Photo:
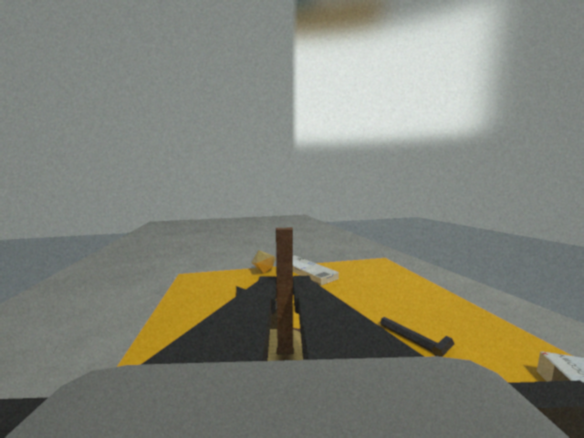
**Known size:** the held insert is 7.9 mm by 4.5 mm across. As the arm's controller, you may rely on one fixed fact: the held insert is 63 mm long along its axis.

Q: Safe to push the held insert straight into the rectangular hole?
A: Yes. It's lined up and straight, so slide it straight in.
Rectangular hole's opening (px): (285,350)
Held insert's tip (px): (285,350)
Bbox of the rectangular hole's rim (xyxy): [276, 346, 294, 354]
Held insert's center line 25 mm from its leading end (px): (284,304)
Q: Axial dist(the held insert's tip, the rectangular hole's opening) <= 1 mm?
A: Yes
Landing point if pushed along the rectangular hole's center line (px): (285,350)
